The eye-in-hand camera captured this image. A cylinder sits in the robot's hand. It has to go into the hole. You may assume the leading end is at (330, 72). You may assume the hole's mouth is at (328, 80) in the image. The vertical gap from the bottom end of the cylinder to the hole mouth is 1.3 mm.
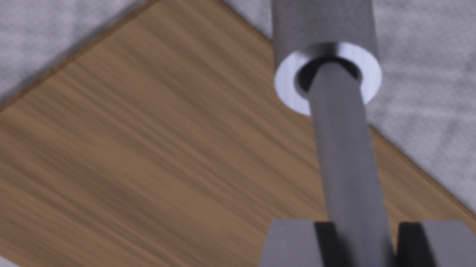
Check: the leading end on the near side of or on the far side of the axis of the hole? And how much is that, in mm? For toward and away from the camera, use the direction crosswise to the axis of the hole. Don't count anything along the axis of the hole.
2.7 mm to the near side
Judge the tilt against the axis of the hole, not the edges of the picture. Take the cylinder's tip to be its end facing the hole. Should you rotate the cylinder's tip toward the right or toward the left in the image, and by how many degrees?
Toward the right, 3.6°
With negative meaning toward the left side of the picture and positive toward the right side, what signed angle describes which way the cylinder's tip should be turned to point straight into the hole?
+3.6°
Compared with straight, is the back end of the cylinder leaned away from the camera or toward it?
Toward the camera
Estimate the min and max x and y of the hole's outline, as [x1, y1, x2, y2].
[298, 58, 358, 101]
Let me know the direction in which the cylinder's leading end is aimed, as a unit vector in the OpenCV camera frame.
[-0.07, -0.77, 0.64]
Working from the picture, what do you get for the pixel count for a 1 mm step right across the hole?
8.6
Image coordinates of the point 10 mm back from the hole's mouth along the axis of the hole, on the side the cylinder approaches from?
(333, 145)
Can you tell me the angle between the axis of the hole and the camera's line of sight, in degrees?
45.8
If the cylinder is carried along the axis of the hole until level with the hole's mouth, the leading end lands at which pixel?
(329, 63)
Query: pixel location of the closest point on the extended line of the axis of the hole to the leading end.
(328, 88)
